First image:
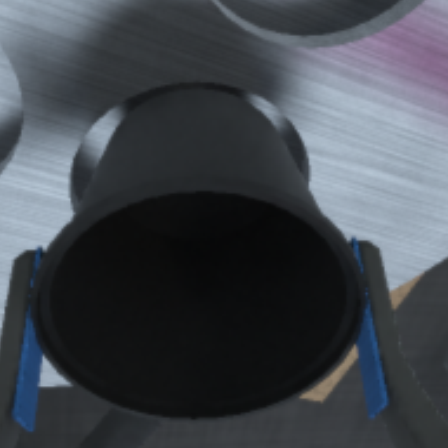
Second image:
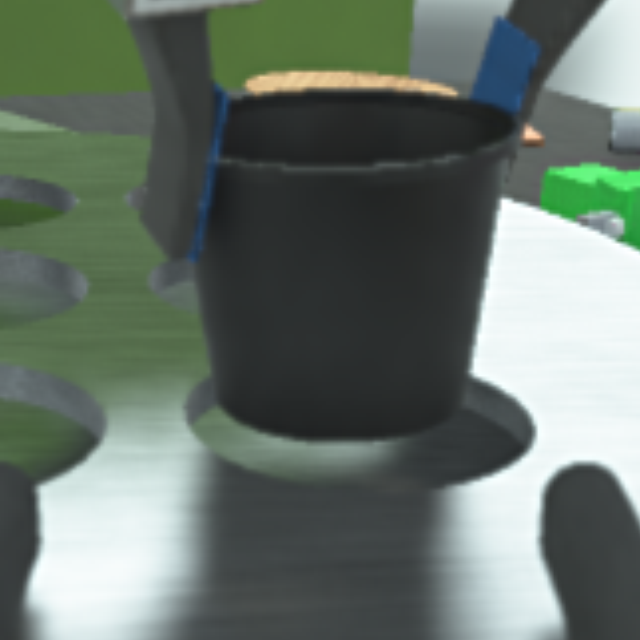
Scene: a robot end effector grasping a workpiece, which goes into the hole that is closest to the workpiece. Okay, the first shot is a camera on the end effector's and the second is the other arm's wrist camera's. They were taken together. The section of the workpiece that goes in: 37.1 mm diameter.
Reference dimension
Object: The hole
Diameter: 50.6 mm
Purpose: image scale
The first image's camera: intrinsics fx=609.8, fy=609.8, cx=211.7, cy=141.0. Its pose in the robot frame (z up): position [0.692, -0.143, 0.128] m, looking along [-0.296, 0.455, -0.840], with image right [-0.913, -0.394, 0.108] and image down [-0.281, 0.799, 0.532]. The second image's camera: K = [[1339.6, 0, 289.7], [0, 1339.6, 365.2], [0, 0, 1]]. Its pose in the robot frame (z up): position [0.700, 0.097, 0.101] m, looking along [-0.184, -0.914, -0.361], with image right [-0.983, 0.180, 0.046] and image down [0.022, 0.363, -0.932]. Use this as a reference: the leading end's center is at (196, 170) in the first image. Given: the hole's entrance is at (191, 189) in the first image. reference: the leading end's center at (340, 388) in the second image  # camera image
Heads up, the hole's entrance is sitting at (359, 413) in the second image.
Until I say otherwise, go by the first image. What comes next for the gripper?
Tilt the workpiece's back end 4 degrees to the right, pivoting on its leading end. Shift the workpiece 5.9 mm further from the camera. Then push it straight in.
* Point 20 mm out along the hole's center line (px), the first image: (200, 255)
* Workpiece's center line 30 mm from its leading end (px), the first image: (198, 275)
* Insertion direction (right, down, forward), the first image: [-0.11, -0.53, 0.84]
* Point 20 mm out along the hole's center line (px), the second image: (368, 280)
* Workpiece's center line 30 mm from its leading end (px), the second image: (339, 190)
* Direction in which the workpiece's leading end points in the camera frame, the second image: [0.02, 0.92, 0.39]
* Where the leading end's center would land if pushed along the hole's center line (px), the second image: (340, 397)
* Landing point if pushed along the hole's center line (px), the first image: (195, 166)
